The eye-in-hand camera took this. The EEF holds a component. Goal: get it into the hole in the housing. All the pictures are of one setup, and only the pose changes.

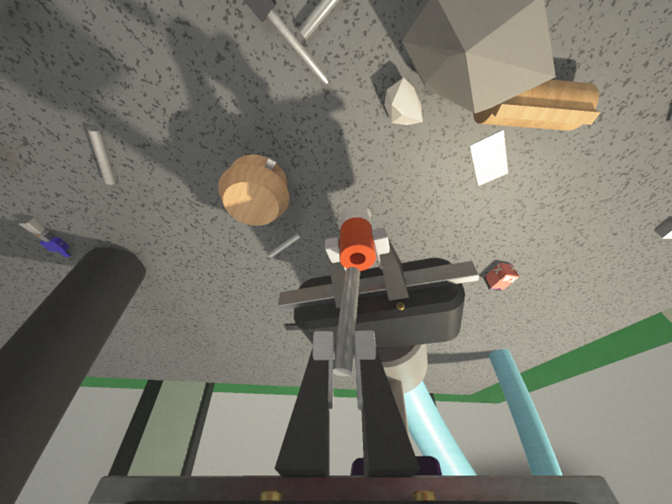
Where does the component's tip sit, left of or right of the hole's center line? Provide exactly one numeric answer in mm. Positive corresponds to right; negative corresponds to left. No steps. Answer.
-2.7
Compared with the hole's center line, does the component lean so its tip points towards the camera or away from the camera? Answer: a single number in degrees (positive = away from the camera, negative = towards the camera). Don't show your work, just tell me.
-2
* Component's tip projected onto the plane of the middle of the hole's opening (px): (352, 258)
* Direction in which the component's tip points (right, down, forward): [0.12, -0.69, 0.71]

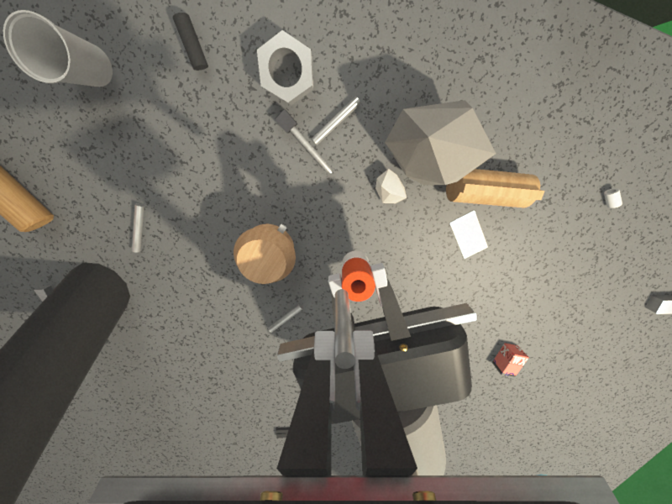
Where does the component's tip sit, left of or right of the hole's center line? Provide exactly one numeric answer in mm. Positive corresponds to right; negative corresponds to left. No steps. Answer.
-9.4
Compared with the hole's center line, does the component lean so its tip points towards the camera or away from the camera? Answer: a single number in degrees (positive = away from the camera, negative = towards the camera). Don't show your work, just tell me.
-1
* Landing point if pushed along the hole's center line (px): (341, 286)
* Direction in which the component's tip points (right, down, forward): [-0.01, -0.31, 0.95]

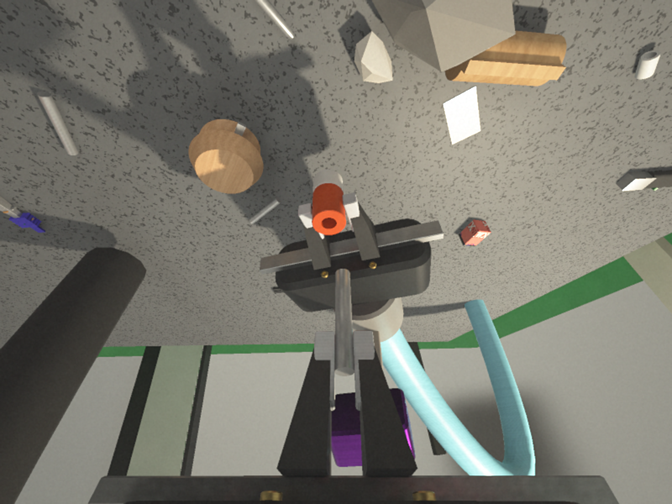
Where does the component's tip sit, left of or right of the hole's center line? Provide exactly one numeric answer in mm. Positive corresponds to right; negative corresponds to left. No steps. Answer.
+6.0
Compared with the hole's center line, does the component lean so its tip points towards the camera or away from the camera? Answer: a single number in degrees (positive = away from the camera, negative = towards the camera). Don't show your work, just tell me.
+8
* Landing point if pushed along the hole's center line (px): (340, 231)
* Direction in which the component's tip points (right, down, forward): [0.00, -0.66, 0.75]
